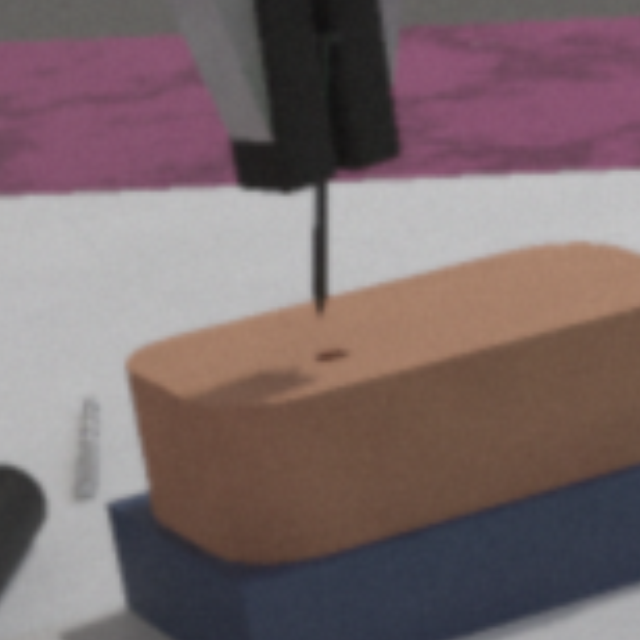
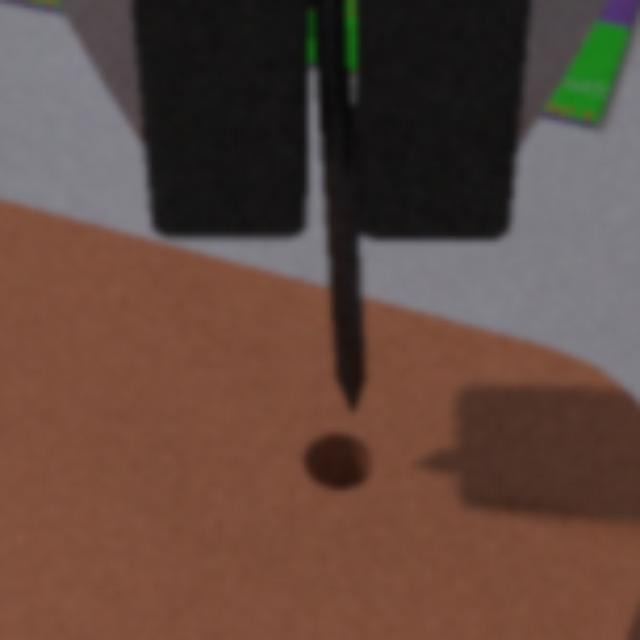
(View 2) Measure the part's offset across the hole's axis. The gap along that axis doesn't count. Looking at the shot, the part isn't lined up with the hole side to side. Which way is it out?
Right
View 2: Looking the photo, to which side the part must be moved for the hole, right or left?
Left
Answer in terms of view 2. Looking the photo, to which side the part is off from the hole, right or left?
Right
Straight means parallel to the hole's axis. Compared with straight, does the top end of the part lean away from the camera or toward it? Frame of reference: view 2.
away
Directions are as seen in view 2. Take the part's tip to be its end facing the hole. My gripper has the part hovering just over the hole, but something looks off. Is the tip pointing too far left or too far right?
Too far right.
